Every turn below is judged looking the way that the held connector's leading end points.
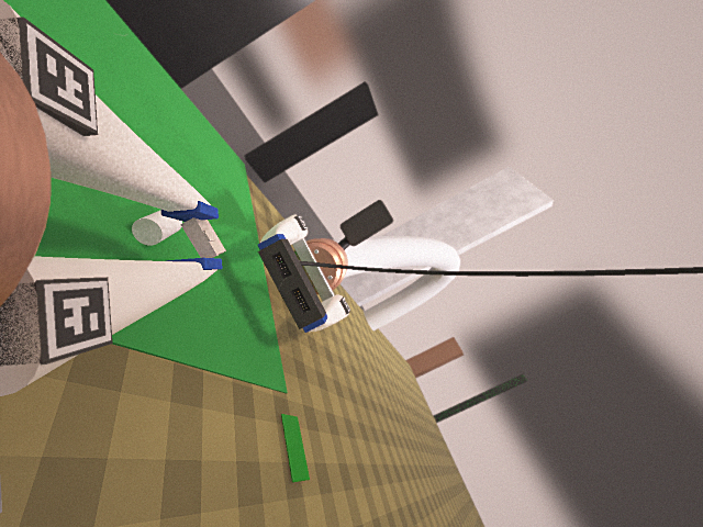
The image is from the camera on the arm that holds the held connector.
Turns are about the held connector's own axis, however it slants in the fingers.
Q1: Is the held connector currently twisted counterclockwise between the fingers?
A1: yes
